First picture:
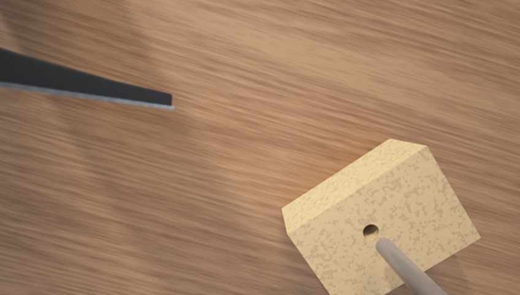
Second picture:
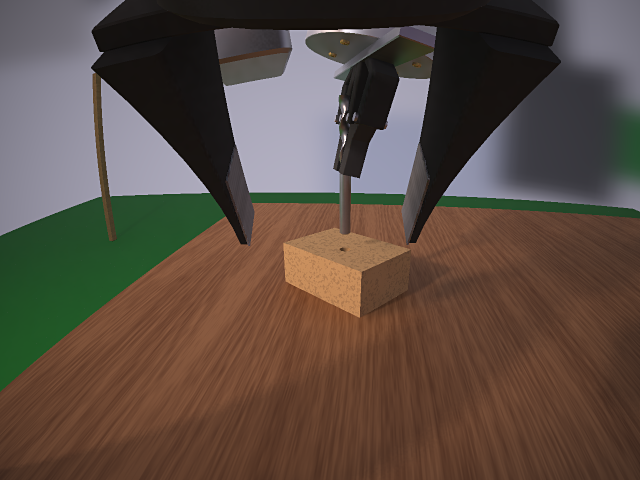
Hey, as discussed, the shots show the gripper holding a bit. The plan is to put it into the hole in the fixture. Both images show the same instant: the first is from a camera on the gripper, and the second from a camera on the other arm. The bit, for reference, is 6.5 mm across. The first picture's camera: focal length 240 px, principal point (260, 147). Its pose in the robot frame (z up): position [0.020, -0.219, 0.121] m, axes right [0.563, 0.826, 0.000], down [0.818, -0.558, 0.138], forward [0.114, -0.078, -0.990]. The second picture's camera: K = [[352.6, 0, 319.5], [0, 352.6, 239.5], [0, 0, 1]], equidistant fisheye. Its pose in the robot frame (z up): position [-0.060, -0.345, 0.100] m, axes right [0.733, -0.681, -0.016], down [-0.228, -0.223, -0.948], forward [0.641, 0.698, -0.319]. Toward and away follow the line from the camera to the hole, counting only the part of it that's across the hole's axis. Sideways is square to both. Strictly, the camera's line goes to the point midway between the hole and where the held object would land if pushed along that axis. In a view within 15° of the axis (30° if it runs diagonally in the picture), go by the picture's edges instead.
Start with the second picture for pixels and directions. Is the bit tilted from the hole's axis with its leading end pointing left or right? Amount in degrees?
0°
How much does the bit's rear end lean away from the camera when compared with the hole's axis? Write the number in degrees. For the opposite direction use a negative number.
0
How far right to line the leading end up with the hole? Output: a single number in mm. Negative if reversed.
0.0
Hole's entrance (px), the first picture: (370, 231)
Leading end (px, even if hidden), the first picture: (383, 245)
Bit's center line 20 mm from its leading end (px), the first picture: (418, 282)
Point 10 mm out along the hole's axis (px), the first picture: (383, 244)
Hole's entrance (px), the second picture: (344, 249)
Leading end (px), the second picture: (345, 233)
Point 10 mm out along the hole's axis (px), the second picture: (345, 233)
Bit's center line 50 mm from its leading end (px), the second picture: (344, 148)
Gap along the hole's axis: 10.1 mm
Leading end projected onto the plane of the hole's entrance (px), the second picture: (344, 249)
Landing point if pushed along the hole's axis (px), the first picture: (370, 232)
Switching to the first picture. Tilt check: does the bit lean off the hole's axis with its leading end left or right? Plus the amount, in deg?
0°
